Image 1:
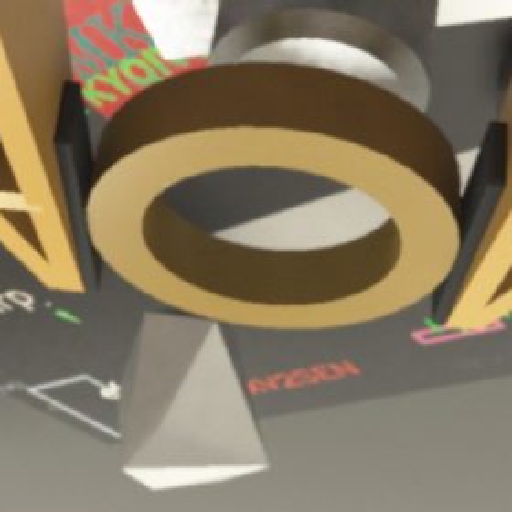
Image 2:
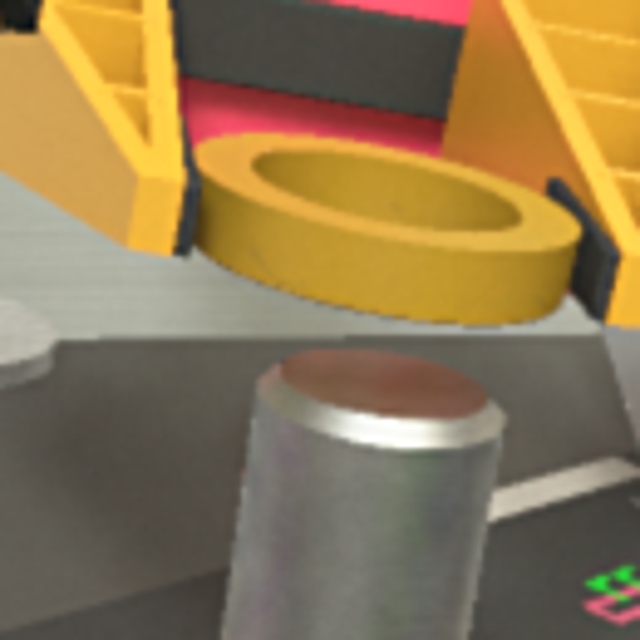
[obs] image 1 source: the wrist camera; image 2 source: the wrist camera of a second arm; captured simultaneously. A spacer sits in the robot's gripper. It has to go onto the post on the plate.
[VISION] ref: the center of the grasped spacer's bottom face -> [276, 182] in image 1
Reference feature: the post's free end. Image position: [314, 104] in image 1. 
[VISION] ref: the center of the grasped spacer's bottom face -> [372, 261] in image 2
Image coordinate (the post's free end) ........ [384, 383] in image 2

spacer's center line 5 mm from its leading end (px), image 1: [272, 223]
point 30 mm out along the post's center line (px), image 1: [278, 347]
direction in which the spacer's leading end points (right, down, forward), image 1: [0.10, -0.94, 0.34]
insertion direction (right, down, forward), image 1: [0.15, -0.93, 0.33]
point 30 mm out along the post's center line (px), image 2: [431, 88]
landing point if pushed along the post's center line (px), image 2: [355, 374]
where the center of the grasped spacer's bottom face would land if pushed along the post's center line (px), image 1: [291, 91]
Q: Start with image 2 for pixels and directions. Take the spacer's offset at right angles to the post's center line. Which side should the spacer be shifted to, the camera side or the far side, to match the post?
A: The camera side, 1.3 mm.
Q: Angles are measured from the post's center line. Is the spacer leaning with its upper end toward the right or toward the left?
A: Its upper end is leaning toward the right.
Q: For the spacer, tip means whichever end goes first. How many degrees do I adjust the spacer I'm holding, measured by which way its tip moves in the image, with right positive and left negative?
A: 3°
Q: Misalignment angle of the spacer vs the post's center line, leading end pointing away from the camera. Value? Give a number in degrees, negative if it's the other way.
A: -1
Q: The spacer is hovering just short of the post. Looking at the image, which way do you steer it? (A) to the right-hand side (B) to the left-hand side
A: A
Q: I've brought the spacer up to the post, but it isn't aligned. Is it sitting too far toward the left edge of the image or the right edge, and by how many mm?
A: The left edge, 3.0 mm
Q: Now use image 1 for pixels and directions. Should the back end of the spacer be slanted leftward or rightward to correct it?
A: It should be slanted leftward.
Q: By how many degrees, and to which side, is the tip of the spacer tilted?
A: 3° to the left
